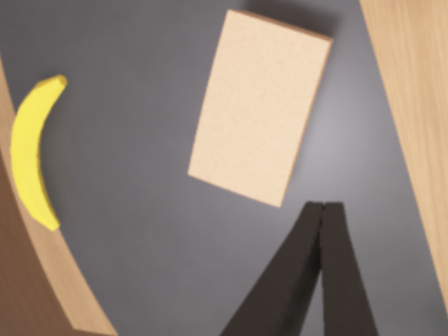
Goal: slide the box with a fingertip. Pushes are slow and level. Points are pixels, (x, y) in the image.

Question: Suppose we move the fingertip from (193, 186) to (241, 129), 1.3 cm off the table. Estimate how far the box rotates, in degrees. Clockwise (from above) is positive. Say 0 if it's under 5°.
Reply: 0
